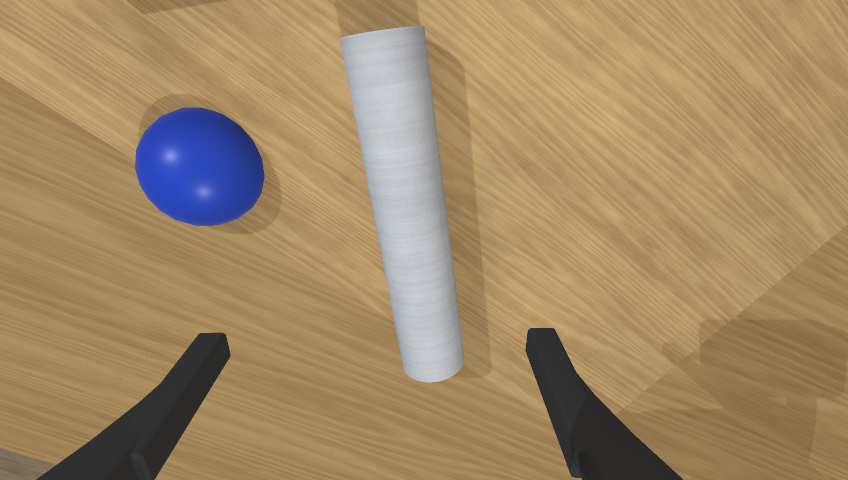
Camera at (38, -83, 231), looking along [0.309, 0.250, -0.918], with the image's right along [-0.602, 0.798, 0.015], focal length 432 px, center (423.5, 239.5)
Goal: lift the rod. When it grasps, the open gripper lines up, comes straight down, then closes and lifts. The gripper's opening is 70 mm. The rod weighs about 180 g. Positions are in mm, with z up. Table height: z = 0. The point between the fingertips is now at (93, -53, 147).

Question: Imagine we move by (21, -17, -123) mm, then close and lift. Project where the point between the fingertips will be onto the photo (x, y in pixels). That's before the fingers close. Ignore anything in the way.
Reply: (346, 202)

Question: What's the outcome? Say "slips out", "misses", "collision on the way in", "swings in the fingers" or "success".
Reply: collision on the way in

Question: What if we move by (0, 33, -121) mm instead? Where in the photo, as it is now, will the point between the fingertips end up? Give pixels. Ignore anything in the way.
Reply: (450, 227)

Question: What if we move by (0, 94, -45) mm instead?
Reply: (588, 389)

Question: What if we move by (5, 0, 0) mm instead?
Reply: (365, 357)

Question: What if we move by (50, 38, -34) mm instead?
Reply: (392, 427)

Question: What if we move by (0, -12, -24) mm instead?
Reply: (349, 270)

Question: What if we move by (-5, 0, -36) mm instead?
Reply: (396, 260)

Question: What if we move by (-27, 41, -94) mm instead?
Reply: (507, 217)
